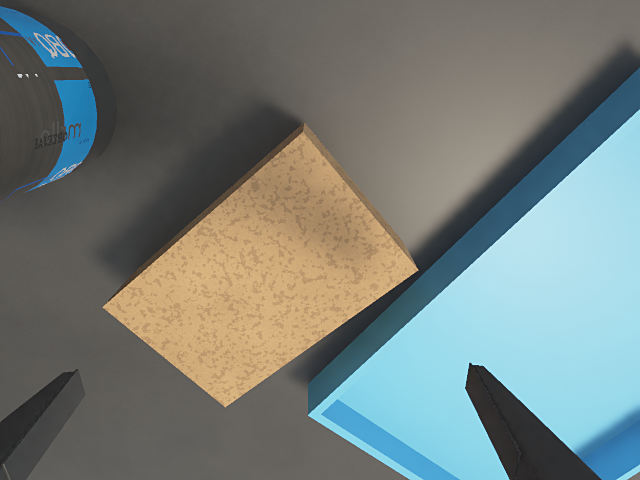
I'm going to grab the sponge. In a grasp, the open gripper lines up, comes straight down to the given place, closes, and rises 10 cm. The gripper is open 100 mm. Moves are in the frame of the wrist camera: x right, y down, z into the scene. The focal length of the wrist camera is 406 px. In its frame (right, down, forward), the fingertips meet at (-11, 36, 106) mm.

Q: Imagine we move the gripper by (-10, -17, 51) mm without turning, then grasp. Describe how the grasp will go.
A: A finger hits the sponge on the way in.

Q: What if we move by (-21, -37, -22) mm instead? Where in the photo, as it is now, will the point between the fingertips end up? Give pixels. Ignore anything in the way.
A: (164, 235)

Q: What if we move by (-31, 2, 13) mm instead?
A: (173, 369)

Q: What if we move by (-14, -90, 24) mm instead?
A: (241, 72)

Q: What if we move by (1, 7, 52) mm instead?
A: (294, 351)

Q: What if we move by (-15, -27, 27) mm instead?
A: (239, 267)

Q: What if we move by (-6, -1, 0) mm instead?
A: (254, 376)

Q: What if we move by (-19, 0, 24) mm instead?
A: (225, 353)

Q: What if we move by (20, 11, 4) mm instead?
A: (350, 413)
